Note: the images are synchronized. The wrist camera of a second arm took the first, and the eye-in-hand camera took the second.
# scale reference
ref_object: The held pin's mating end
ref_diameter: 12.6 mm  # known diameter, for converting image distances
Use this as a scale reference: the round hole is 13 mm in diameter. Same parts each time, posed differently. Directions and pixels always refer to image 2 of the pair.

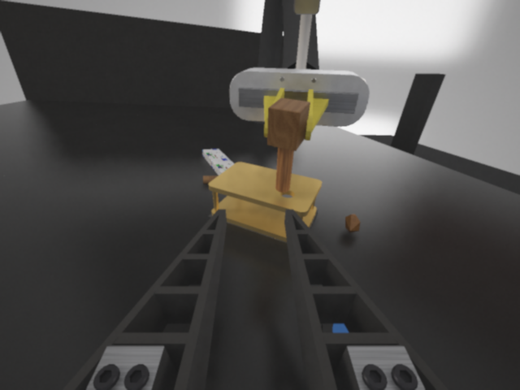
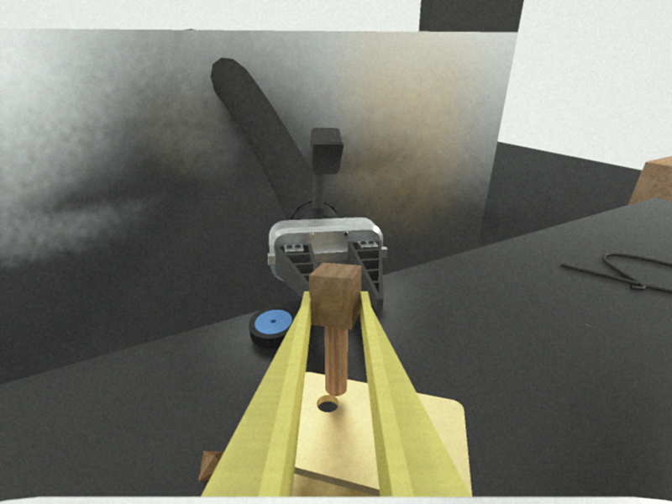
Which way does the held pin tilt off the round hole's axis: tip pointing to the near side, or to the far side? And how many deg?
7.2 degrees to the near side
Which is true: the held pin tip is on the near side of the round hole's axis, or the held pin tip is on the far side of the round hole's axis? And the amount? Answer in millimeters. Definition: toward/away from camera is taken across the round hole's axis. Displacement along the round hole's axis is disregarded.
3 mm to the far side
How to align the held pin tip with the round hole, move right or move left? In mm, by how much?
5 mm left
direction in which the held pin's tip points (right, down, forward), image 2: [0.00, 0.97, 0.26]

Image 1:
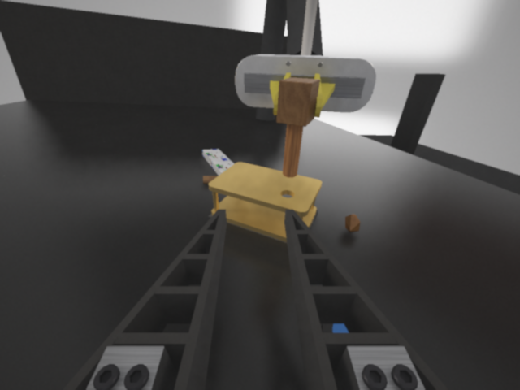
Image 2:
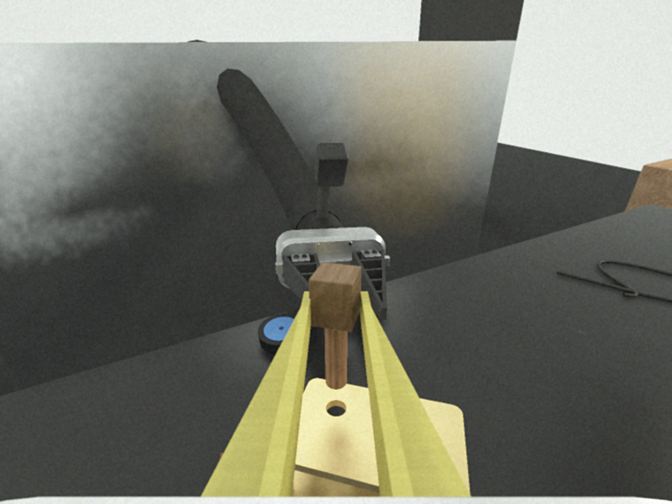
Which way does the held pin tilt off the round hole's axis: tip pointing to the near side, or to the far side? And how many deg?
0.0 degrees
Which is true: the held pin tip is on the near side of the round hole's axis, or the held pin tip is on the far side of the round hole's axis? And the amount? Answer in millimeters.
0 mm
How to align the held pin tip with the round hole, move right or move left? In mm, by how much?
0 mm
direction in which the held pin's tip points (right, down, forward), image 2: [0.00, 0.93, 0.37]

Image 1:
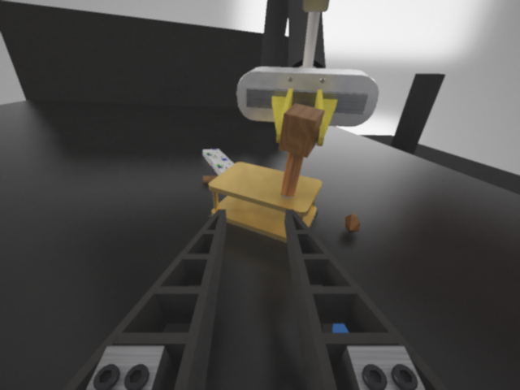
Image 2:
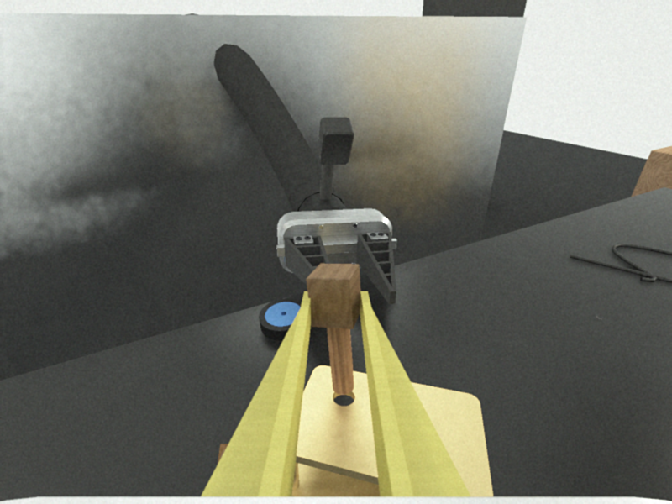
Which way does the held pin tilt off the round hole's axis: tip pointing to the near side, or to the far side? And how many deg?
7.1 degrees to the near side
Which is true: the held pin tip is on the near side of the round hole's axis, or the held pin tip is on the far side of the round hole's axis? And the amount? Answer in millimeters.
3 mm to the far side
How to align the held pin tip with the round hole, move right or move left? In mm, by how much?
0 mm
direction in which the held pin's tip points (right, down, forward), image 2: [0.08, 0.96, 0.28]

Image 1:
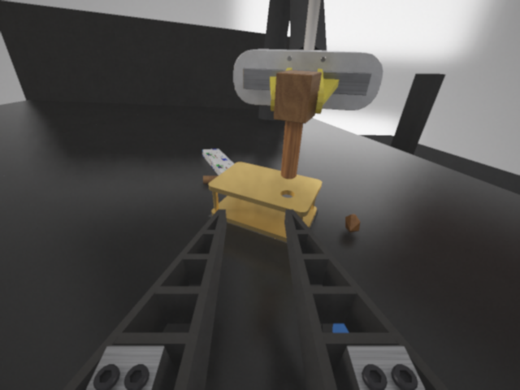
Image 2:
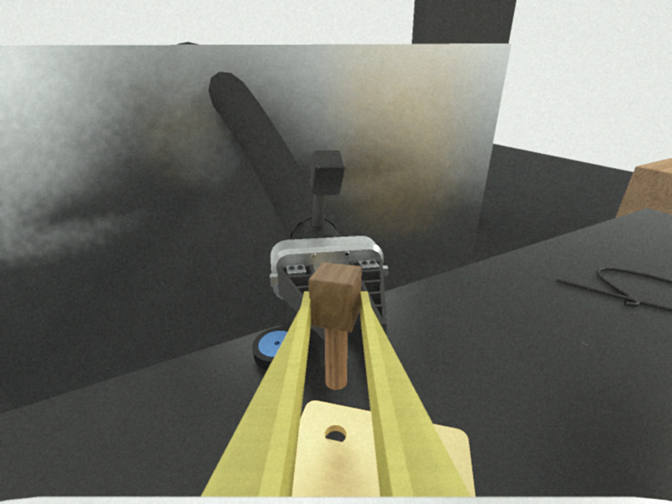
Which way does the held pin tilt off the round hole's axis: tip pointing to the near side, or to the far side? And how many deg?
0.0 degrees
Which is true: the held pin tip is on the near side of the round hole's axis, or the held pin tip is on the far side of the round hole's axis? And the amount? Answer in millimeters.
14 mm to the far side
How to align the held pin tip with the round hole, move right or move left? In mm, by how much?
0 mm
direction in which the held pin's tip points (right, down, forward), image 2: [0.00, 0.93, 0.37]
